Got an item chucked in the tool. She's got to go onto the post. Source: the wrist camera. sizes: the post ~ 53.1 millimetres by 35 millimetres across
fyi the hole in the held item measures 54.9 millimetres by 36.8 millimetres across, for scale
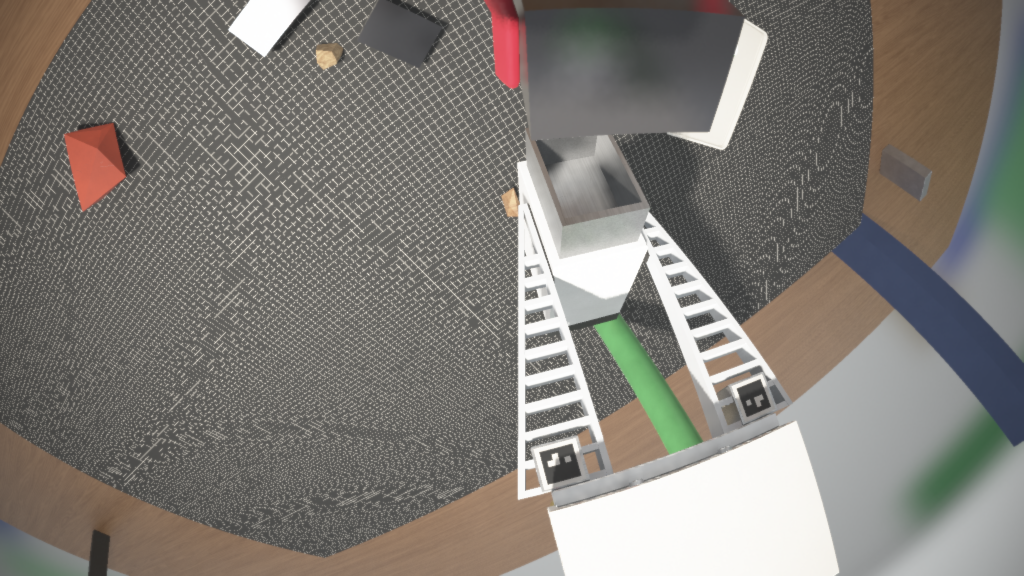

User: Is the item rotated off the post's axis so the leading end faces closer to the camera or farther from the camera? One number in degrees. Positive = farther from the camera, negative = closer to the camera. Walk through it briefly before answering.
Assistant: Leading end at (595, 64)
10 mm back along its center line: (597, 31)
If it were straight, that would be at (598, 33)
The difference has a component of 1.0 px farther from the camera
At about 1.88 px/mm, that's 1.0 / 1.88 = 0.5 mm
Its back end leans asin(0.5 / 10) = 3° that way, so its leading end points closer to the camera
Answer: -3

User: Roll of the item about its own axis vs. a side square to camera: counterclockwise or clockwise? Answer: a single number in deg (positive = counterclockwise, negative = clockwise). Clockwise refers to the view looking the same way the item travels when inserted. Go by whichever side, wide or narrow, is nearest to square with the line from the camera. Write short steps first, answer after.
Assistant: Across its leading end, its midline runs from (517, 69) to (667, 63)
Square to the camera, that would run from (518, 59) to (671, 74)
So it's rolled about 15° counterclockwise
Answer: +15

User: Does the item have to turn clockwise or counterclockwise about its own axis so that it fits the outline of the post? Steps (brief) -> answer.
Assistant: Across its leading end, its midline runs from (517, 69) to (667, 63)
Matched to the post, that would run from (519, 75) to (663, 58)
So it's rolled about 9° clockwise
Answer: counterclockwise

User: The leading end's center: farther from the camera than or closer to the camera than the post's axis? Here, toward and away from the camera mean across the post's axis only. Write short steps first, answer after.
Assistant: Leading end at (595, 64), post at (584, 164)
Gap along the axis ≈ 61.5 mm
Pushed straight on, it lands at (579, 201)
Its miss has a component of 37.6 px closer to the camera
Scale that way ≈ 1.96 px/mm
Offset = 37.6 / 1.96 = 19.2 mm
Answer: closer

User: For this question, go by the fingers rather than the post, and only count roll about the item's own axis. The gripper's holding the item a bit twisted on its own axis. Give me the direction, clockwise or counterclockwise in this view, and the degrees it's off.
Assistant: Clockwise, 30°

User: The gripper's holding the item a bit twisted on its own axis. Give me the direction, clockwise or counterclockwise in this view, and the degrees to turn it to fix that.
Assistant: Counterclockwise, 30°

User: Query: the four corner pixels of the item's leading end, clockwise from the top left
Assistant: (508, 22), (635, 17), (709, 133), (531, 141)

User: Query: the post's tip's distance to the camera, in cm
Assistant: 17.4 cm

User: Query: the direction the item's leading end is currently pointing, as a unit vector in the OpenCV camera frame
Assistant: [0.07, 0.48, 0.87]

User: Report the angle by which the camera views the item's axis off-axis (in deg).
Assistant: 59

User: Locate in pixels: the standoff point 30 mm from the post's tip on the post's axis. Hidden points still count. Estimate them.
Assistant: (591, 107)
